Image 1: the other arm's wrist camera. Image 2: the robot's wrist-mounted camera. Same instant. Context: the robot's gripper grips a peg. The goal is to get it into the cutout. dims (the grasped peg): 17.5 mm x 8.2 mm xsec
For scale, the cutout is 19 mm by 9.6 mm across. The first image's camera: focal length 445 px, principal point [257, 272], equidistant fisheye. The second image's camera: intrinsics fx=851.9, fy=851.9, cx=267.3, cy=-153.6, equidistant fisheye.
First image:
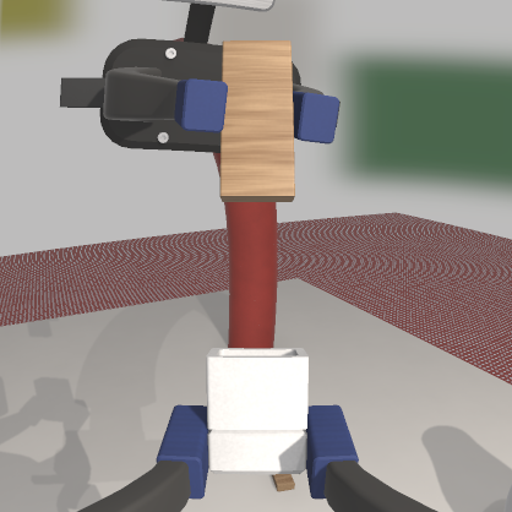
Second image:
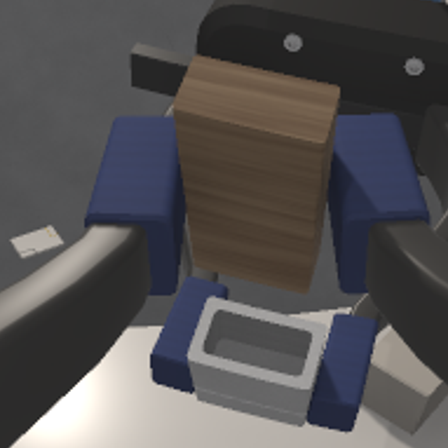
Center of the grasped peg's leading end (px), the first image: [257, 198]
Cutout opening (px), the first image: [257, 352]
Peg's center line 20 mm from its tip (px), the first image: [257, 120]
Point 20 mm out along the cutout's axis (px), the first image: [257, 269]
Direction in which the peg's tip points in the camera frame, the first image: [0.00, 1.00, -0.02]
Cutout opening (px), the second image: [257, 342]
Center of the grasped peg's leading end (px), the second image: [257, 258]
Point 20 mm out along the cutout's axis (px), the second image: [257, 302]
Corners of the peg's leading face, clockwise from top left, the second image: [209, 221], [320, 248], [307, 295], [192, 266]
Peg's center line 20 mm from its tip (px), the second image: [257, 192]
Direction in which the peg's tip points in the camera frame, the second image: [-0.01, 0.80, 0.59]
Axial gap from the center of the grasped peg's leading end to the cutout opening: 37 mm
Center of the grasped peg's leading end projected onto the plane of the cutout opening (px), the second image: [258, 340]
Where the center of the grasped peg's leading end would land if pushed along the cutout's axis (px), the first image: [257, 352]

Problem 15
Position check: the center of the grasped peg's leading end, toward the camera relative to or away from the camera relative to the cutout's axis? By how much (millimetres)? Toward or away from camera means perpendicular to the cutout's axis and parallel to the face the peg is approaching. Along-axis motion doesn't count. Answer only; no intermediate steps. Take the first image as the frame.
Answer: 0 mm

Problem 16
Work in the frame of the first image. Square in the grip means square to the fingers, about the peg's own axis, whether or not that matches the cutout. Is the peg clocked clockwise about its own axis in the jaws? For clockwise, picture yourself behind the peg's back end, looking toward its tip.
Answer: Yes

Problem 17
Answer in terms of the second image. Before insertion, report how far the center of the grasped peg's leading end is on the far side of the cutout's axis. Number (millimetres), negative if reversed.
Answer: 0
